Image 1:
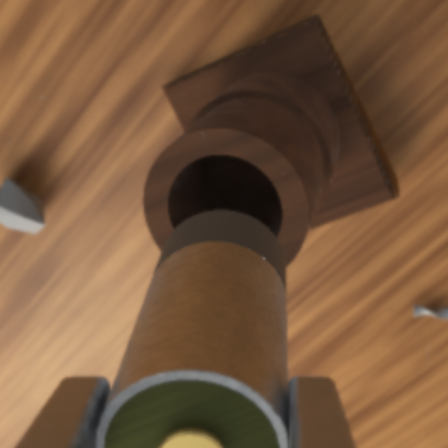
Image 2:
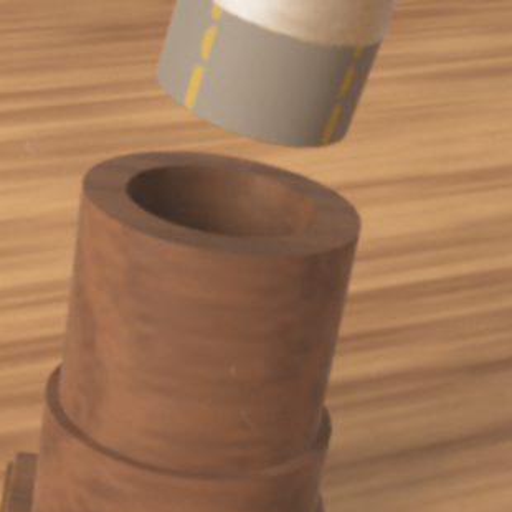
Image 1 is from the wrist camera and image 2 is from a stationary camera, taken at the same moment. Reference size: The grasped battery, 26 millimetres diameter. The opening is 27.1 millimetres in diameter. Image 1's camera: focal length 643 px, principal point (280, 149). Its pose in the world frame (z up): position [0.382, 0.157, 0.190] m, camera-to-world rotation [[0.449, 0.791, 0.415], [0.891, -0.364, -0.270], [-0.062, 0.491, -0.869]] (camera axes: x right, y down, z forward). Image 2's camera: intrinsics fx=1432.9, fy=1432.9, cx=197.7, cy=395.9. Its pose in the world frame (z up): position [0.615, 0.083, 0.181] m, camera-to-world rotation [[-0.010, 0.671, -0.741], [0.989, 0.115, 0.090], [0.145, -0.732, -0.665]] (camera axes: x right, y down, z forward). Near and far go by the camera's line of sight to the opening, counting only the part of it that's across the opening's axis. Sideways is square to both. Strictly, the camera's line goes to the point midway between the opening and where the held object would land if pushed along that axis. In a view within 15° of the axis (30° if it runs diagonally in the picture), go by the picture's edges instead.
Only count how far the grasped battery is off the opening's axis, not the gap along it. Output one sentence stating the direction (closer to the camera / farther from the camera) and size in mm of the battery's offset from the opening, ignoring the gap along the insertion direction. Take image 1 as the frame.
The battery is 2.9 mm farther from the camera.

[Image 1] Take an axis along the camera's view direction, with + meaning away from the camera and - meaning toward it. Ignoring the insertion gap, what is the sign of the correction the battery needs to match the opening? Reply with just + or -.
-

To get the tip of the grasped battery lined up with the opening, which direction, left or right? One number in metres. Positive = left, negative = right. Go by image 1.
0.0061

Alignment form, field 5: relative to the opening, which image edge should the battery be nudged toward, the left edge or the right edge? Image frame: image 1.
Left edge

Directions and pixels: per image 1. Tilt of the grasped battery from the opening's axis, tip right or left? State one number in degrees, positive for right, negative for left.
-9.6

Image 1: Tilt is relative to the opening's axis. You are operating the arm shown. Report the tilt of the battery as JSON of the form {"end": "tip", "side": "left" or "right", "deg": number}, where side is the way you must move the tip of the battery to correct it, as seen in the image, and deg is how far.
{"end": "tip", "side": "right", "deg": 9.6}
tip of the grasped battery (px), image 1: (223, 266)
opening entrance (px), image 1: (224, 211)
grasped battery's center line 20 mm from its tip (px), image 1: (213, 322)
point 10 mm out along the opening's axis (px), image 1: (212, 228)
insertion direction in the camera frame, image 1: [0.17, -0.28, 0.94]
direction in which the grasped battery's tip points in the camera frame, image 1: [0.00, -0.32, 0.95]
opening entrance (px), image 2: (222, 199)
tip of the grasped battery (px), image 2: (252, 100)
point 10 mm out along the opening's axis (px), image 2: (233, 130)
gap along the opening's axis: 0.0163 m
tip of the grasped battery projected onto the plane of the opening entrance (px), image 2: (232, 218)
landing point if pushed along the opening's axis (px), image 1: (241, 234)

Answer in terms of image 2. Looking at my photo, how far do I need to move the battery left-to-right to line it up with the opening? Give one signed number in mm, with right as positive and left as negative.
-1.8 mm

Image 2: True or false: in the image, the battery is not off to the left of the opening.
True
